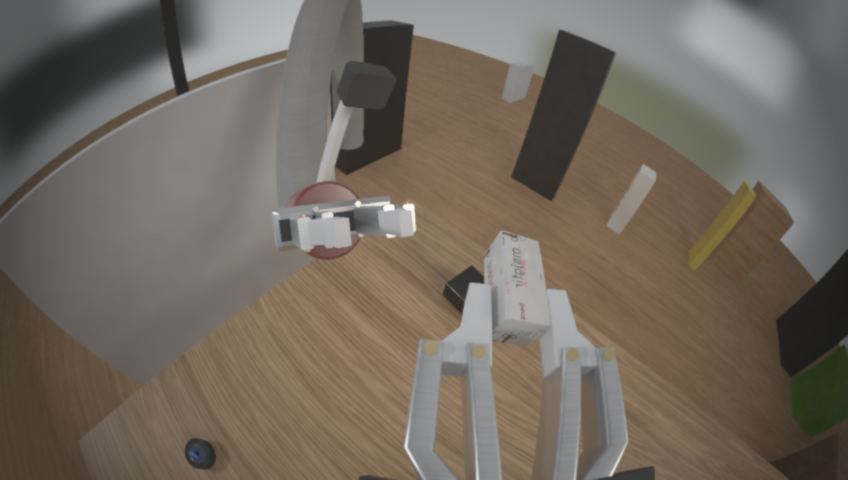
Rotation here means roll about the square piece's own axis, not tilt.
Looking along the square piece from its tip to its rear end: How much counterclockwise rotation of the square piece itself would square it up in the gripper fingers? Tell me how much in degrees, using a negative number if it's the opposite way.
-14
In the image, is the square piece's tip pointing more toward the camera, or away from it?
away
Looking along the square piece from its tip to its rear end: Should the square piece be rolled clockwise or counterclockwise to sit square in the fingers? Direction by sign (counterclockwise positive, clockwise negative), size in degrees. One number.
-14
